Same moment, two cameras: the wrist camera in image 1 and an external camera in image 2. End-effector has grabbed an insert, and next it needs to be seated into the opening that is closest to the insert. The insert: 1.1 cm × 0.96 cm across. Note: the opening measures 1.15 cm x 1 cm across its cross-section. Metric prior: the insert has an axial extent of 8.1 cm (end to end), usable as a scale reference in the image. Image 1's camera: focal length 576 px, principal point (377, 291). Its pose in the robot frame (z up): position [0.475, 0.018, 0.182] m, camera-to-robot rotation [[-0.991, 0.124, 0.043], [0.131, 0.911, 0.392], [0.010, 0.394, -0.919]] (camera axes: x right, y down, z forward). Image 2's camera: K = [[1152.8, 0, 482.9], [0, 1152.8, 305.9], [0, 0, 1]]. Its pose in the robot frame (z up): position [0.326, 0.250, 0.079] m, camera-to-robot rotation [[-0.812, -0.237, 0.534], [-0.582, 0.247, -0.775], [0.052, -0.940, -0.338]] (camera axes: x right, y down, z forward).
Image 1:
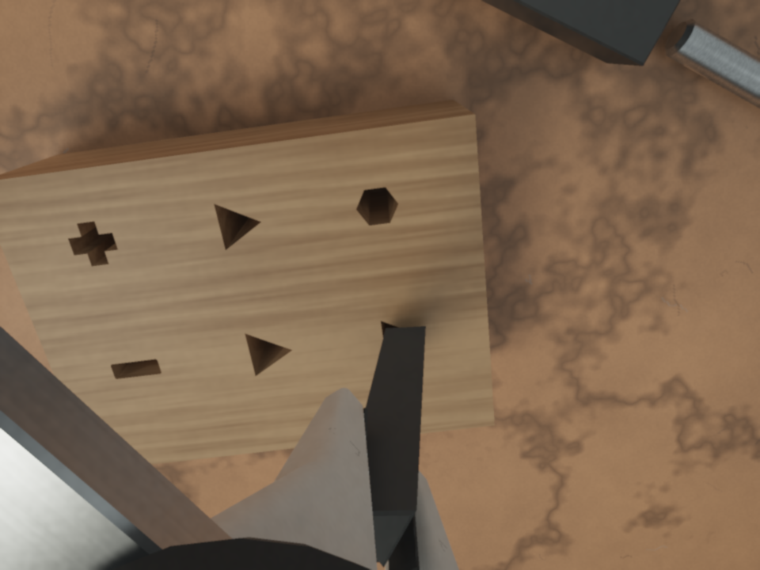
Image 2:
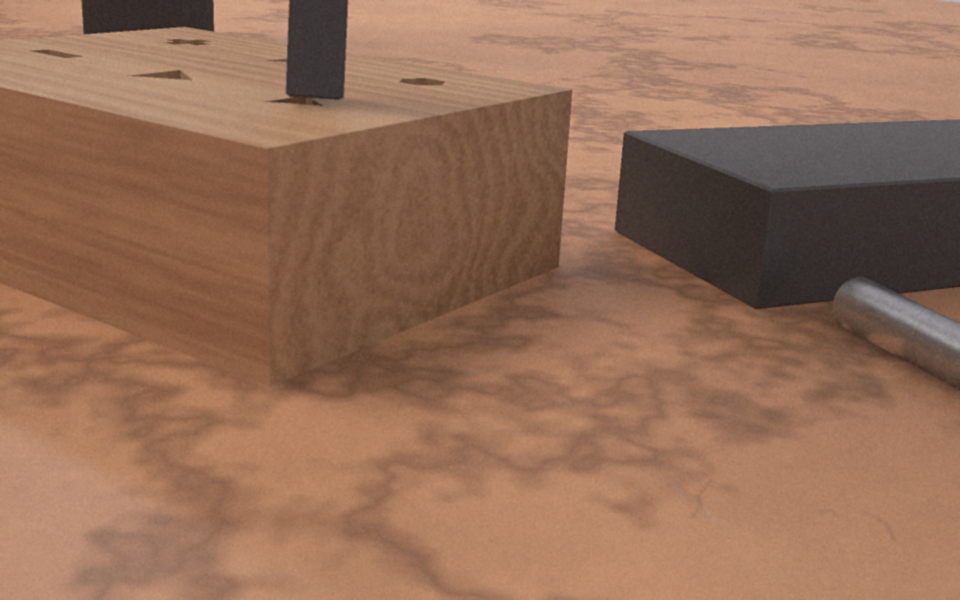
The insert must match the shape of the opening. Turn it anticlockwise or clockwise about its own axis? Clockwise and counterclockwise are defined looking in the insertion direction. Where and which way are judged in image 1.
Clockwise
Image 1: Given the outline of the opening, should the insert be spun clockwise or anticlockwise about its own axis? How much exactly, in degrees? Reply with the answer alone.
28° clockwise
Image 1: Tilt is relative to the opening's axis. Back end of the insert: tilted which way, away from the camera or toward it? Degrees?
Toward the camera, 8°
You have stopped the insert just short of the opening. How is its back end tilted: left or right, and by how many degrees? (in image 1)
Left, 5°
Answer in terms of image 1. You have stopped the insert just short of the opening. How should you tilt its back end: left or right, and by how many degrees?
Right, 5°
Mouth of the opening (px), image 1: (395, 337)
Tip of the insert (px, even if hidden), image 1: (406, 337)
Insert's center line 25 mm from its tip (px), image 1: (401, 373)
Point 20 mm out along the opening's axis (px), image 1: (398, 375)
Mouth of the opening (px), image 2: (297, 100)
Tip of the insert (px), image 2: (310, 98)
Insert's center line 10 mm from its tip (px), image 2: (312, 43)
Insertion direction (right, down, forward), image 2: [-0.05, 0.94, 0.34]
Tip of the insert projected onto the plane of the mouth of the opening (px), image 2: (310, 103)
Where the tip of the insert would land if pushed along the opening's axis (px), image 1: (406, 335)
